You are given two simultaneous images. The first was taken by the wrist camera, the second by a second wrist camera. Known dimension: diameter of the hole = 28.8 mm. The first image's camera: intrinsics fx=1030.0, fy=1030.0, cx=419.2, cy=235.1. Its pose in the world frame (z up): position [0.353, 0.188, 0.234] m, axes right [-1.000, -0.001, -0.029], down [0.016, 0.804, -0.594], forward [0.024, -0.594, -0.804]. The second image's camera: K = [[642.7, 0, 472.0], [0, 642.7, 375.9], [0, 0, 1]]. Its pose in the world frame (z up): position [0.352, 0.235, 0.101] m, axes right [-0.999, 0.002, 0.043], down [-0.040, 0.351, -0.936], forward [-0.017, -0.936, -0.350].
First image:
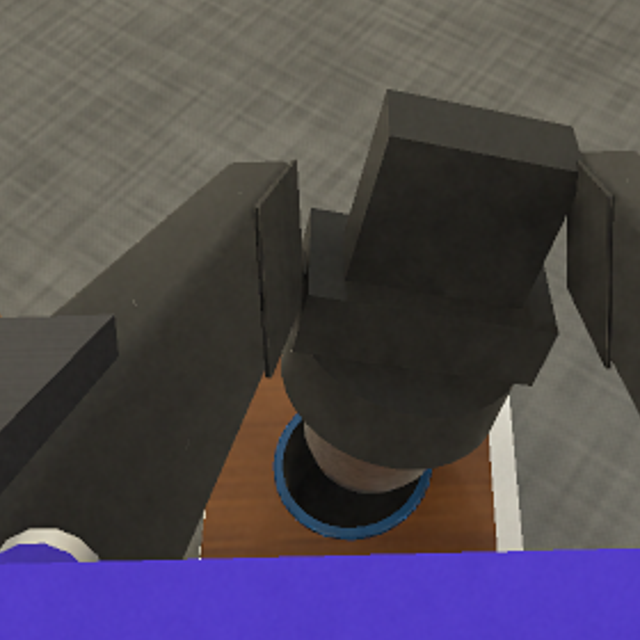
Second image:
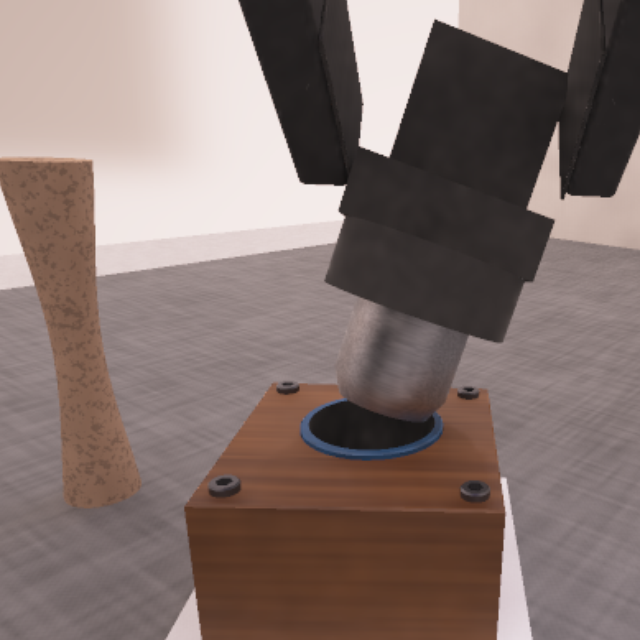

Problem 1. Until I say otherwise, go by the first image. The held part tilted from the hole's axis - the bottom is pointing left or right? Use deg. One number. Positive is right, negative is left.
-19
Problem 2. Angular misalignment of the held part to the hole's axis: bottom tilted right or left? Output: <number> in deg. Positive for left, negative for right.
19
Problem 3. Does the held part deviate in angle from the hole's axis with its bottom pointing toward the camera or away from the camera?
Toward
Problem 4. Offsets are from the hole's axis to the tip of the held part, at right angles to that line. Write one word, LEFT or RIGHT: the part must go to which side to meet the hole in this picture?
LEFT
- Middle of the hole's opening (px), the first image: (352, 459)
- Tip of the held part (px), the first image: (363, 449)
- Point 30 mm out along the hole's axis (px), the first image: (339, 389)
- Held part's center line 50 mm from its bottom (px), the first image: (431, 272)
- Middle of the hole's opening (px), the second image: (372, 421)
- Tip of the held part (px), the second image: (383, 404)
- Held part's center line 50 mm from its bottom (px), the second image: (455, 193)
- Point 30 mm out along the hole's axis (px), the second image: (371, 294)
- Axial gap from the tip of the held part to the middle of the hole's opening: 4.2 mm
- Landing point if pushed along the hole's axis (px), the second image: (383, 421)
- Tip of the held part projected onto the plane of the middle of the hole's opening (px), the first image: (365, 458)
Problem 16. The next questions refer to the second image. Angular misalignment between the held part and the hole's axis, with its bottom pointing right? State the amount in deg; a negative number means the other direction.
-19
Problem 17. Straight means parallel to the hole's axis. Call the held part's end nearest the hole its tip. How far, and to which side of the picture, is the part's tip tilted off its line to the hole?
19° to the left
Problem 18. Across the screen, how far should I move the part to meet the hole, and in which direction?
2.5 mm to the left
